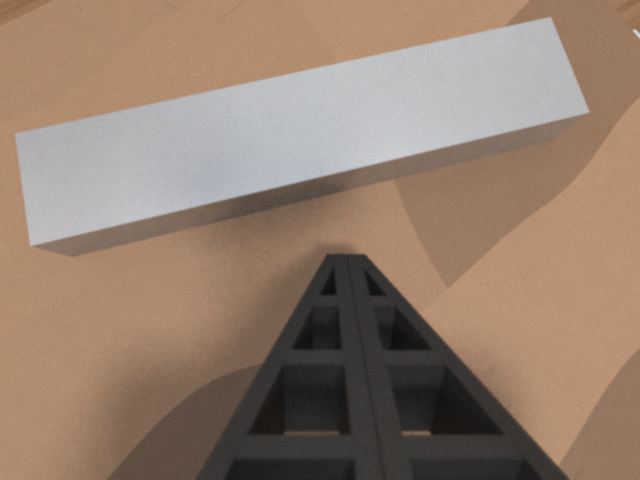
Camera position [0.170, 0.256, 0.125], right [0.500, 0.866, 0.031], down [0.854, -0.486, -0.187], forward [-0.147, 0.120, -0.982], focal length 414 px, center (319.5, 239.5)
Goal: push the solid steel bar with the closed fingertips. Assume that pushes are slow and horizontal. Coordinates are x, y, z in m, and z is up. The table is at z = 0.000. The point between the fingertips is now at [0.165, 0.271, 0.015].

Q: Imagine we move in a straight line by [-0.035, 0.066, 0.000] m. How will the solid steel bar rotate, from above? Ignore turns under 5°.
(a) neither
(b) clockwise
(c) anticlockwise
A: c

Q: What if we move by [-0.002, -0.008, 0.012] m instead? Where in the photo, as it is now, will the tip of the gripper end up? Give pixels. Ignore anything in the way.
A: [316, 276]

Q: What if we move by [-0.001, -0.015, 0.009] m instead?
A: [290, 296]
